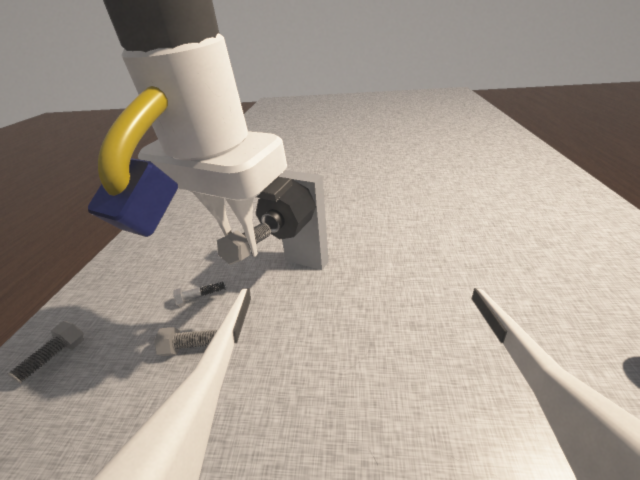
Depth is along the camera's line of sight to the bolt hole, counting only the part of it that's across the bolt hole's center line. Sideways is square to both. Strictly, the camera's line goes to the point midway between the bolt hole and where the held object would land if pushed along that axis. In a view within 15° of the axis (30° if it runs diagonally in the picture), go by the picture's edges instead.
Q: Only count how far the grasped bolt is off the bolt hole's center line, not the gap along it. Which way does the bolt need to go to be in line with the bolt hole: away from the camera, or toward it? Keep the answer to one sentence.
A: It needs to go toward the camera.
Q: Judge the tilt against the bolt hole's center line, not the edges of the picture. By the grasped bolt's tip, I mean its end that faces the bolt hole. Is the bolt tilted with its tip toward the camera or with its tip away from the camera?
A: It's tilted 14° with its tip away from the camera.
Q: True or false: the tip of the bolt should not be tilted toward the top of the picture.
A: False
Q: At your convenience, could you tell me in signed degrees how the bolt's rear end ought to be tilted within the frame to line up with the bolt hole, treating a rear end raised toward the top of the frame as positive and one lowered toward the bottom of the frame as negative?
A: -7°
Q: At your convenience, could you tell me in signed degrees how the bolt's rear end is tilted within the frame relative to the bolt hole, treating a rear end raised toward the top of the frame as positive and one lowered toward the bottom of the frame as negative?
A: +7°
